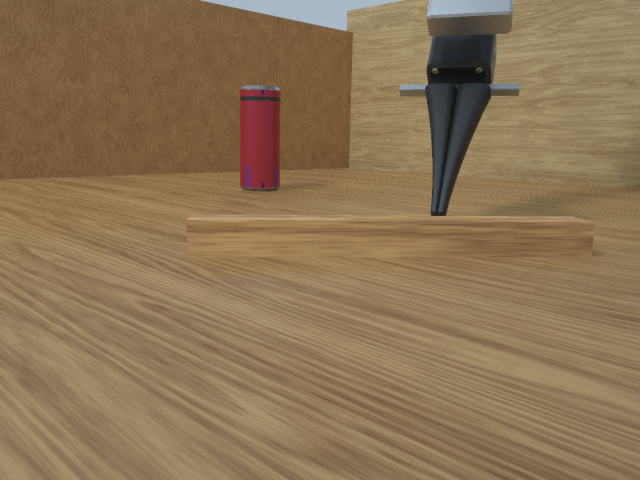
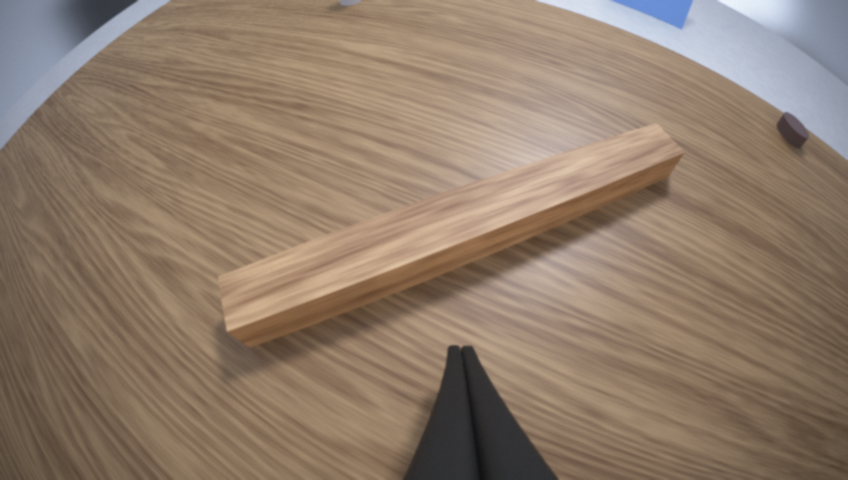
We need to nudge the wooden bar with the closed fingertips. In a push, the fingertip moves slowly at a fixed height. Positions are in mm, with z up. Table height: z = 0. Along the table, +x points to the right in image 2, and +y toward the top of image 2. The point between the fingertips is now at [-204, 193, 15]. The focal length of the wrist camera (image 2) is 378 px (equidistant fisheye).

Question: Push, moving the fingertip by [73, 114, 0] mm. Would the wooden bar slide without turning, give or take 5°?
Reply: No

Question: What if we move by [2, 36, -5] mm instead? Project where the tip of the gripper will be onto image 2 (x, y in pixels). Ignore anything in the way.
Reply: [459, 277]

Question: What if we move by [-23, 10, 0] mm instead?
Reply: [397, 333]

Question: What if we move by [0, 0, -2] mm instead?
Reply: [459, 360]
